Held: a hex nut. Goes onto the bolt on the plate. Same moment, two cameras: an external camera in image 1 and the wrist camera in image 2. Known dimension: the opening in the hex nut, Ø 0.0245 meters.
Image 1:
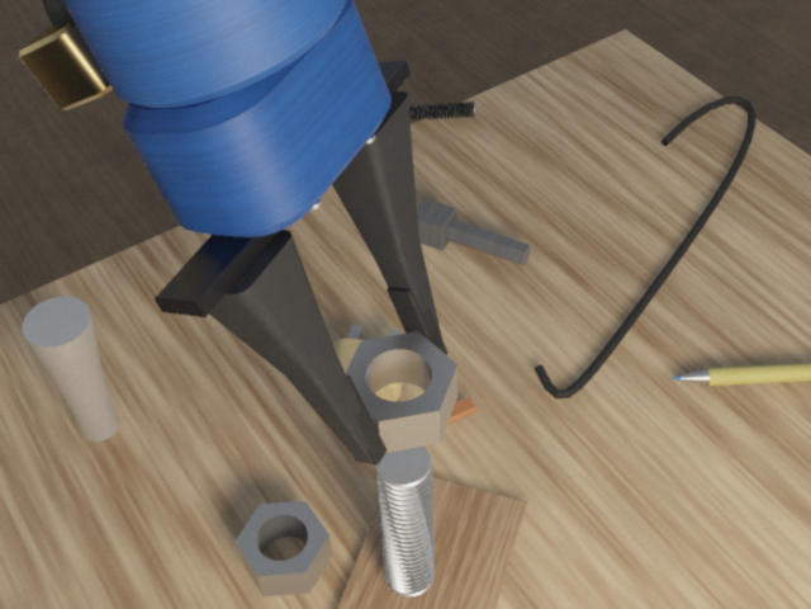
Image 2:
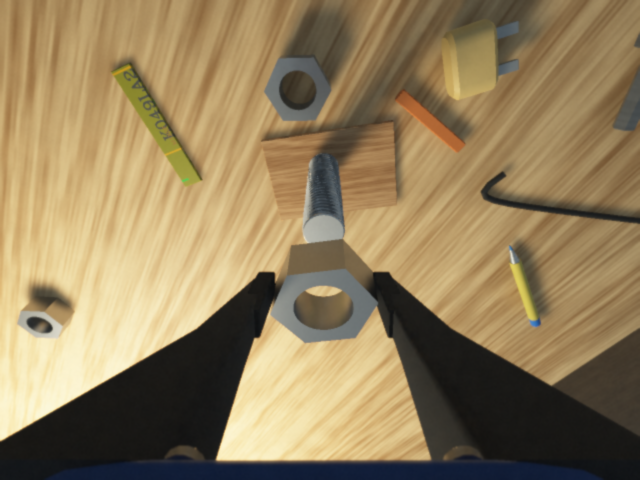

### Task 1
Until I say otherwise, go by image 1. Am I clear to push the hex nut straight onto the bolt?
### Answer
Yes. It's lined up and straight, so guide it straight on.
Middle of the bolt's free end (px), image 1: [403, 461]
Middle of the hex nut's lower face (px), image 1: [400, 408]
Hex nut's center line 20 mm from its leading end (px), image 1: [398, 375]
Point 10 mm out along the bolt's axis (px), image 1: [402, 448]
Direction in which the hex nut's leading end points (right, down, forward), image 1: [0.03, 0.67, 0.74]
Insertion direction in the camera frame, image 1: [0.03, 0.67, 0.74]
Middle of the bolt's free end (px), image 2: [323, 232]
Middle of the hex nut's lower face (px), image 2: [323, 276]
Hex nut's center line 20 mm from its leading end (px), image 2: [323, 308]
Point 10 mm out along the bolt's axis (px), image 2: [323, 242]
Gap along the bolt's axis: 36.9 mm
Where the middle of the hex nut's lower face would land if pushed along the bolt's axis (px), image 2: [323, 232]
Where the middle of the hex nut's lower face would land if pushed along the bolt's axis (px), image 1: [403, 462]
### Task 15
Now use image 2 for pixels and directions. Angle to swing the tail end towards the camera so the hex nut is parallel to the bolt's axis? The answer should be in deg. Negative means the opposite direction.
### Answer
0.0
